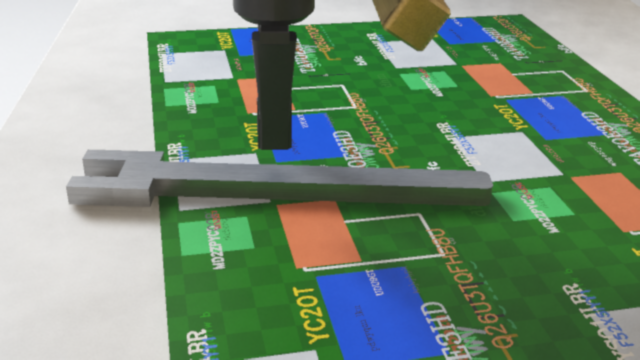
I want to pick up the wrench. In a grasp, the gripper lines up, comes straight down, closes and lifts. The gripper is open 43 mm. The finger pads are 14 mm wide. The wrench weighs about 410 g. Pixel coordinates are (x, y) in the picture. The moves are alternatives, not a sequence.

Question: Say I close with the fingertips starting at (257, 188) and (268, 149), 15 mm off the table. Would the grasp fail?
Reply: Yes.

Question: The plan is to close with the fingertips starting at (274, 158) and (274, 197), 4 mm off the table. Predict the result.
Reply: It's held firmly, and lifts cleanly.

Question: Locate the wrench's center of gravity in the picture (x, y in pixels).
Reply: (264, 181)

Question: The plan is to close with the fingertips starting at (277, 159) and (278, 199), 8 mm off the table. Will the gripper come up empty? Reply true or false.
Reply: false

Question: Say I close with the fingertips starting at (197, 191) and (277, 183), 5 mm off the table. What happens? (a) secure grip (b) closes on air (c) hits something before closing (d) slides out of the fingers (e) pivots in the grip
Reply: c

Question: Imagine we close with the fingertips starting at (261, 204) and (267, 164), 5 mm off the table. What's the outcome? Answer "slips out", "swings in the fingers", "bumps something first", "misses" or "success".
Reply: success

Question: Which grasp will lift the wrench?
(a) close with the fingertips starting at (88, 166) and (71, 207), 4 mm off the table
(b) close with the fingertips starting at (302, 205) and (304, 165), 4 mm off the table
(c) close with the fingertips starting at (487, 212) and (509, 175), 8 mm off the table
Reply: (b)

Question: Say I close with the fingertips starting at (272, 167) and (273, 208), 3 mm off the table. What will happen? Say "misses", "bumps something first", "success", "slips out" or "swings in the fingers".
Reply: success

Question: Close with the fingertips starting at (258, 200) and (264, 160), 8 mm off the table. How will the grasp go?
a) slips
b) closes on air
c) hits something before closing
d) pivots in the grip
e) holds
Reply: e
